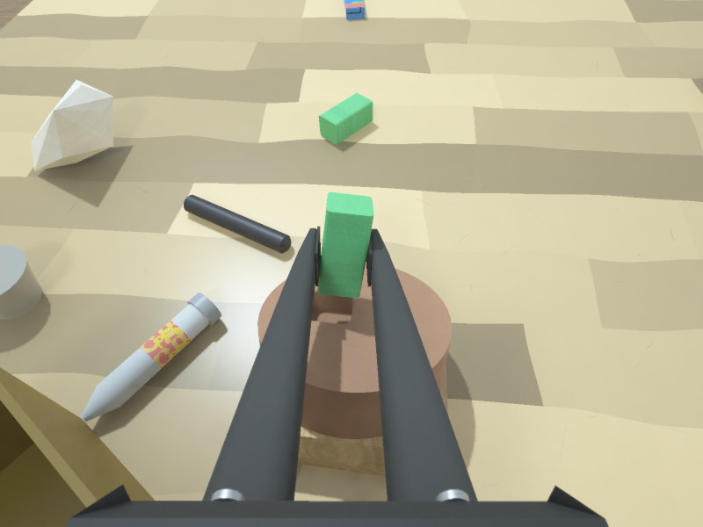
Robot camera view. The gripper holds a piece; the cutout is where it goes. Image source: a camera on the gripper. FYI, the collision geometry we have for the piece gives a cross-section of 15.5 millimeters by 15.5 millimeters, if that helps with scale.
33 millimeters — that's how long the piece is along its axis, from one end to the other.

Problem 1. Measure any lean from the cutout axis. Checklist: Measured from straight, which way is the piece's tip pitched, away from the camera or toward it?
The tip is pitched 1.9° toward the camera.
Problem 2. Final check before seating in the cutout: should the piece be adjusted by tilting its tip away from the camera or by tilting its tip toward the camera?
It should be adjusted by tilting its tip 1.9° away from the camera.
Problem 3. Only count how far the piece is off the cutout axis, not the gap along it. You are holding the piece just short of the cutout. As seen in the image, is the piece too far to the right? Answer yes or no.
Yes
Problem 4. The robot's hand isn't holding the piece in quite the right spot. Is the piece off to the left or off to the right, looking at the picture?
It's off to the right.
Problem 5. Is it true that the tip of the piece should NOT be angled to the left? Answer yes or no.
yes
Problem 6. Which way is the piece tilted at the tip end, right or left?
Left
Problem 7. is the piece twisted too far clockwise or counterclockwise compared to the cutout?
counterclockwise
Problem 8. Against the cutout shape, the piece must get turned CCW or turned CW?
CW
